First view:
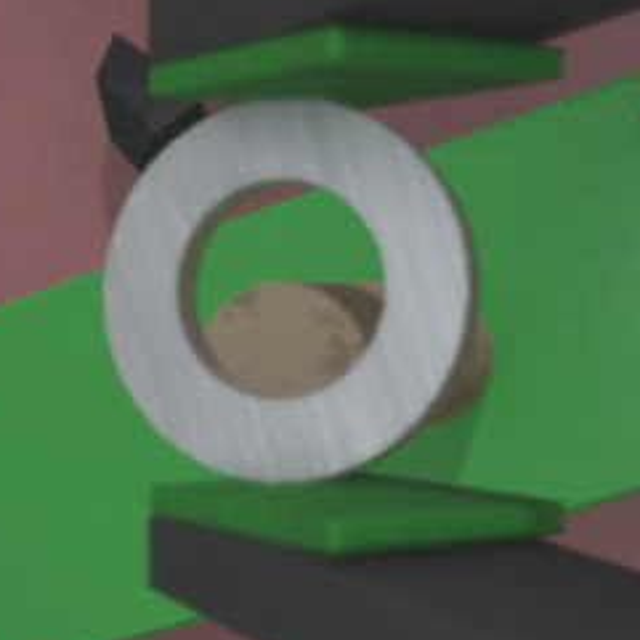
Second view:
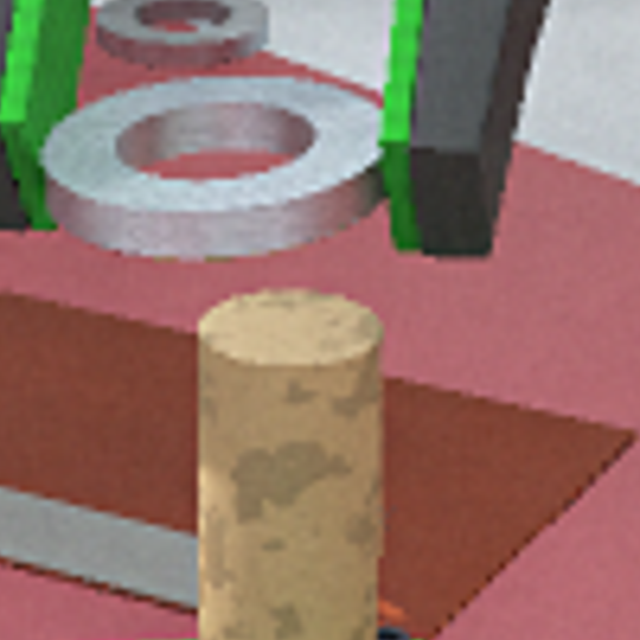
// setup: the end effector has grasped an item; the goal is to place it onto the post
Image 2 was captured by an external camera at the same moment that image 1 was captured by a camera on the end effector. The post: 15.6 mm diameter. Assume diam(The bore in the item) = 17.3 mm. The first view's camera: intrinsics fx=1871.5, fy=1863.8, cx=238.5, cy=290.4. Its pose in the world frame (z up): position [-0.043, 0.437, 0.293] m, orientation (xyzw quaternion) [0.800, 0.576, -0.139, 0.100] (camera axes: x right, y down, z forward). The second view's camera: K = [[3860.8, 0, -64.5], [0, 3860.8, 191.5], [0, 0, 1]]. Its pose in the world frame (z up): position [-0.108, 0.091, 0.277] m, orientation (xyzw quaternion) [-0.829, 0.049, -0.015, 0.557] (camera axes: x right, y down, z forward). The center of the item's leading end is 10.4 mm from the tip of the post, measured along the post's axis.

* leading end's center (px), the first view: [298, 292]
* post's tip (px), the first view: [281, 373]
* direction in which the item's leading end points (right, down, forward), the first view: [0.36, 0.06, 0.93]
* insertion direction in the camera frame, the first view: [0.34, 0.00, 0.94]
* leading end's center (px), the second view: [218, 188]
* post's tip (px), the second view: [290, 327]
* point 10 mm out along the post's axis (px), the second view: [290, 219]
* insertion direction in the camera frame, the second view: [0.03, 0.93, 0.38]
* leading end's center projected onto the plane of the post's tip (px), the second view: [218, 299]
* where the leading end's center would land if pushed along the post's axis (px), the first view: [335, 292]

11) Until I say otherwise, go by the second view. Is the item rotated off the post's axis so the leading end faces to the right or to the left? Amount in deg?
right, 3.7 deg

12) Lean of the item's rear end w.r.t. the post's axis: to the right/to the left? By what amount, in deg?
left, 3.7 deg

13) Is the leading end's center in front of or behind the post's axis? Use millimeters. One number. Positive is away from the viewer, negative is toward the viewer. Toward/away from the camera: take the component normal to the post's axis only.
+5.8

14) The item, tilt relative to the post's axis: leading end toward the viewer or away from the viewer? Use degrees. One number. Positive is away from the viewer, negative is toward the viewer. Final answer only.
+1.1

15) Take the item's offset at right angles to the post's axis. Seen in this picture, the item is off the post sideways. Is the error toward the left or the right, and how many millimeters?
Toward the left, 6.1 mm
